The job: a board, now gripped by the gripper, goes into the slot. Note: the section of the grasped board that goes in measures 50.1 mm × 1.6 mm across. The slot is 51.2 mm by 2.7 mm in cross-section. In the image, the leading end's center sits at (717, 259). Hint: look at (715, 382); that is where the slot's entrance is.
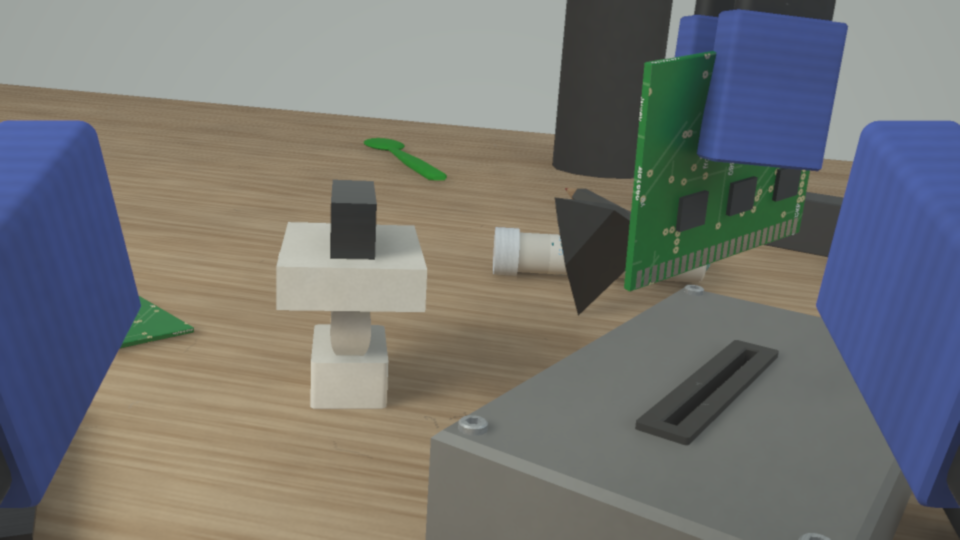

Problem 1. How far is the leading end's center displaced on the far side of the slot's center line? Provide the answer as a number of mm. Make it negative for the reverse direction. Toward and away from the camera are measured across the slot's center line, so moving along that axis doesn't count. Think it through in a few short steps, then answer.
Leading end at (717, 259), slot at (715, 382)
Gap along the axis ≈ 27.6 mm
Pushed straight in, it lands at (699, 386)
Its miss has a component of 6.6 px towards the camera
Scale that way ≈ 1.76 px/mm
Offset = 6.6 / 1.76 = 3.8 mm
=> -3.8
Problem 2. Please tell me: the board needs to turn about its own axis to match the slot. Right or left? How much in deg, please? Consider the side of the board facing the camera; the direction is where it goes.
right, 21°
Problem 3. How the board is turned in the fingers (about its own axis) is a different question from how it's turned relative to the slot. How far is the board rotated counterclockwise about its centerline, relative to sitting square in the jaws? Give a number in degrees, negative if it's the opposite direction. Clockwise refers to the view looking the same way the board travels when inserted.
27
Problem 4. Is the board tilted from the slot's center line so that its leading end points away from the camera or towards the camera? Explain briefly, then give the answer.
If it were straight, the board would be seen about 76° from end-on
It's seen about 66° from end-on
Its top leans 76 - 66 = 10° towards the camera, so its leading end points away from the camera
=> away
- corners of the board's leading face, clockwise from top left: (625, 288), (791, 231), (797, 233), (631, 291)
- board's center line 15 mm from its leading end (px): (727, 189)
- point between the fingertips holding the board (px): (735, 158)
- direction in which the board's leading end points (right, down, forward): [-0.01, 0.90, 0.43]
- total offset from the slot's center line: 4.8 mm
